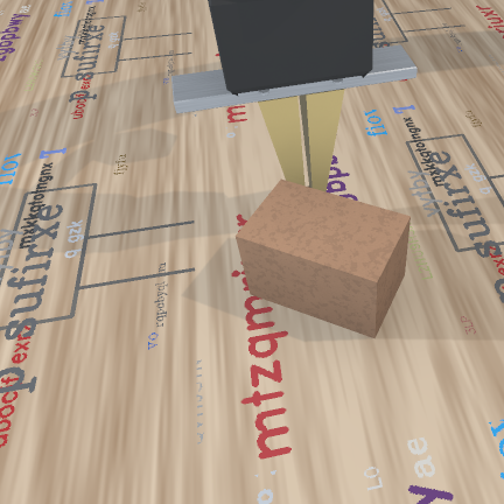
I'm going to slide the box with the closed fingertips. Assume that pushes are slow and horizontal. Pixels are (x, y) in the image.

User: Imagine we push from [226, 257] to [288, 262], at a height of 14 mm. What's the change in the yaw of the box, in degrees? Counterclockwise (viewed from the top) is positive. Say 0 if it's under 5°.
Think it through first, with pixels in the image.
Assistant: In the image, it goes mostly right.
The center of mass is at [326, 257]. Projected to the push's height, it's at [327, 267].
The push's line passes through the center of mass.
Pushing right, through the center of mass, slides it with almost no turn.
Answer: 0
